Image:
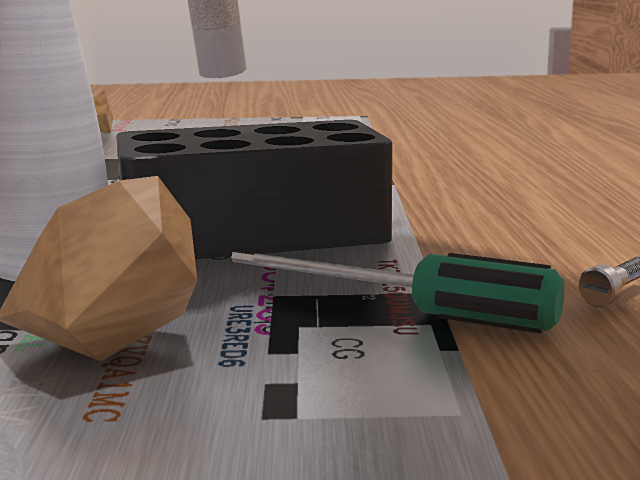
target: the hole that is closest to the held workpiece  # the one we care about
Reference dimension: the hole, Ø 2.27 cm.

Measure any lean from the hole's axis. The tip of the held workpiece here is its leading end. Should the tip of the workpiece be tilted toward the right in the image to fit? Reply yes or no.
no

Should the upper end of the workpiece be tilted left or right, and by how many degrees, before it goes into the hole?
Right, 6 degrees

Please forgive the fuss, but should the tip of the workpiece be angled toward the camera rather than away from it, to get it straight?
Yes
